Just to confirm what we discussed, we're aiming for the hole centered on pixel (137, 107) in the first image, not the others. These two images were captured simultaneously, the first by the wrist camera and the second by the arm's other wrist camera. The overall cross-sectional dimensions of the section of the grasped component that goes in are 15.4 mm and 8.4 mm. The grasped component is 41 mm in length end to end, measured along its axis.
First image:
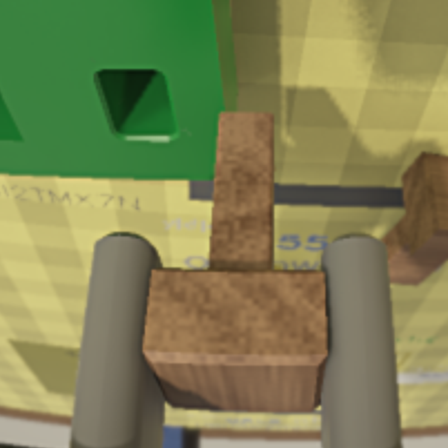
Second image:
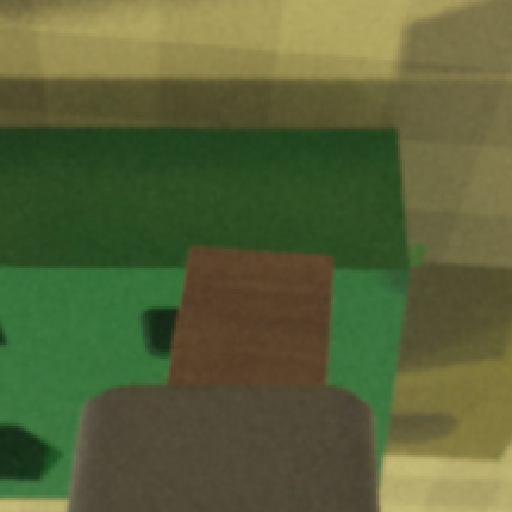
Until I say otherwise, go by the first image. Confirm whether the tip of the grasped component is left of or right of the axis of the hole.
Right
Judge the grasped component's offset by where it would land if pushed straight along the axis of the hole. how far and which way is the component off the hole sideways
18 mm right
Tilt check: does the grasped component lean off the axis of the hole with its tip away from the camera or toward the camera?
Away
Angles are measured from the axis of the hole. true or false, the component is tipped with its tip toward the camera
false
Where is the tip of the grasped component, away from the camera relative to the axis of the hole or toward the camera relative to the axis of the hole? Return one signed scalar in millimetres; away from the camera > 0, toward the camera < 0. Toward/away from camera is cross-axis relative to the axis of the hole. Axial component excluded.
3
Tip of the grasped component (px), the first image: [248, 143]
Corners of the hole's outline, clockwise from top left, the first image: [94, 71], [162, 71], [177, 139], [116, 138]
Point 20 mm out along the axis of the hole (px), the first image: [121, 217]
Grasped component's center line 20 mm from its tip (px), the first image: [243, 251]
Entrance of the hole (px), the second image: [219, 334]
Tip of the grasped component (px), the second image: [261, 273]
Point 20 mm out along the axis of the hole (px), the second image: [208, 497]
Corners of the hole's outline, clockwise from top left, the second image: [143, 310], [290, 311], [290, 357], [152, 356]
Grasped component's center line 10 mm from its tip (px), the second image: [252, 356]
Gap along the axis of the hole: 3 mm
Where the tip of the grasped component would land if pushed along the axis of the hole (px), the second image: [262, 250]
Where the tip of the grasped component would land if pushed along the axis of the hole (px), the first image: [248, 128]
